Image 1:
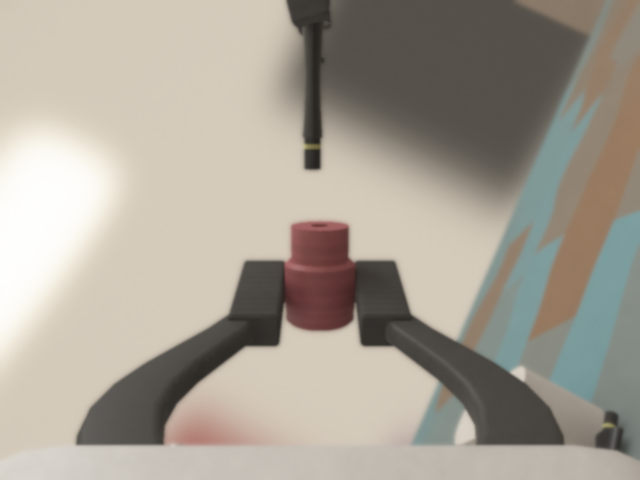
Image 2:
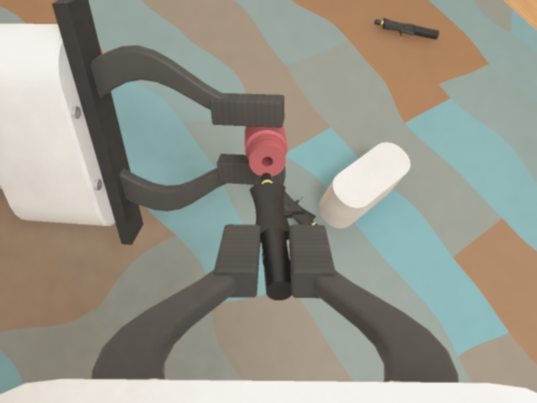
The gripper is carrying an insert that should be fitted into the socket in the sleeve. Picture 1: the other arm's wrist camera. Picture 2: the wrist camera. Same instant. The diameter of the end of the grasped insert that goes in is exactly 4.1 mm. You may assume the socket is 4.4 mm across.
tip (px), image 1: (312, 169)
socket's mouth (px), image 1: (320, 225)
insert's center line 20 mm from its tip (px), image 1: (312, 81)
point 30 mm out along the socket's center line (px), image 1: (320, 96)
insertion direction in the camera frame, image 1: [0.00, 0.98, 0.19]
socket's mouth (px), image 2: (267, 161)
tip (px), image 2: (266, 177)
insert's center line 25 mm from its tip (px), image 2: (271, 221)
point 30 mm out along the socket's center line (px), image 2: (271, 209)
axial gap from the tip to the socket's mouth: 13 mm
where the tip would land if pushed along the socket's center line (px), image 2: (264, 157)
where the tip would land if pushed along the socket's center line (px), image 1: (312, 226)

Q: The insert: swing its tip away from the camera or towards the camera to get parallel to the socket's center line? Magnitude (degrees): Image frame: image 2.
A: 0 degrees

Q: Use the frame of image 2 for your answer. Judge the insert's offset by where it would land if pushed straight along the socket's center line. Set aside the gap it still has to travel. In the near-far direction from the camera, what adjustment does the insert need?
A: Move it farther from the camera.

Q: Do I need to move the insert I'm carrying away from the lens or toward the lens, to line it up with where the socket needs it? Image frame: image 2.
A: I need to move it away from the lens.

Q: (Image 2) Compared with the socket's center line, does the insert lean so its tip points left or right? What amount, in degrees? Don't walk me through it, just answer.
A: 1 degree left

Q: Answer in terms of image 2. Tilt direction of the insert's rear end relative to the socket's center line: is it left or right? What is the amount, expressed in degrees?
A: 1 degree right

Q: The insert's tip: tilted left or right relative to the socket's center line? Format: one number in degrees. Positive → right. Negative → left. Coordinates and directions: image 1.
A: 0
